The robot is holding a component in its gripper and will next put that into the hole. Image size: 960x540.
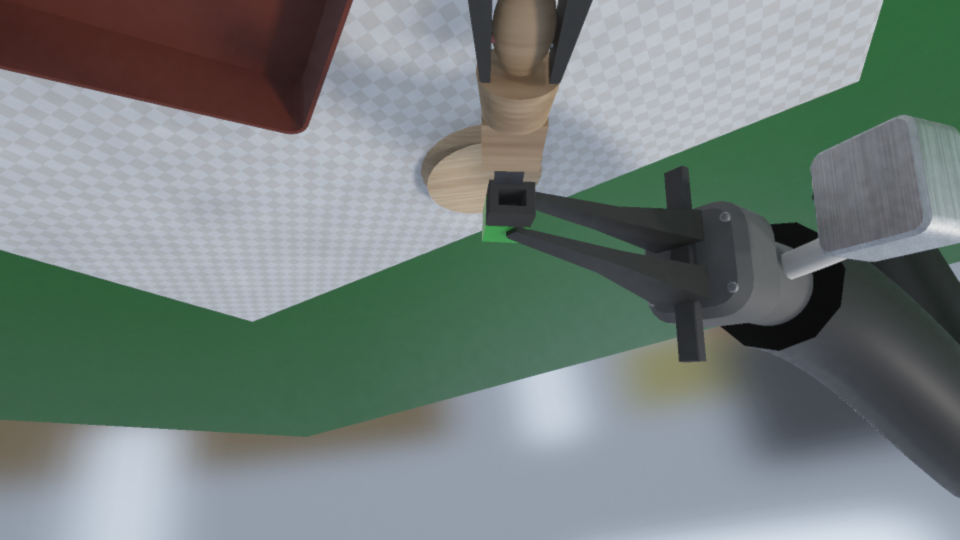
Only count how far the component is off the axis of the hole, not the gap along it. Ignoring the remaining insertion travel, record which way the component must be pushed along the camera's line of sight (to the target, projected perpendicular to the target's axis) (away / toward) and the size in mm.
Toward, 2 mm
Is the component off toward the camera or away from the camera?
away from the camera
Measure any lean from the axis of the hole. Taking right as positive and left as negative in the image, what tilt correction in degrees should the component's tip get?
-5°
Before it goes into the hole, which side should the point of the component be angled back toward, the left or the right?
It should be angled back toward the left.
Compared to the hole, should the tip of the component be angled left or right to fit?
Left.
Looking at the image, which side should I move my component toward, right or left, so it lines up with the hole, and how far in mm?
Right, 4 mm
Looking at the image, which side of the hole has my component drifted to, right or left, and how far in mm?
Left, 4 mm
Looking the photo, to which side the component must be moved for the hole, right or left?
Right
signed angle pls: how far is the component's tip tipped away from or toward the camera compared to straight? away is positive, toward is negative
-2°
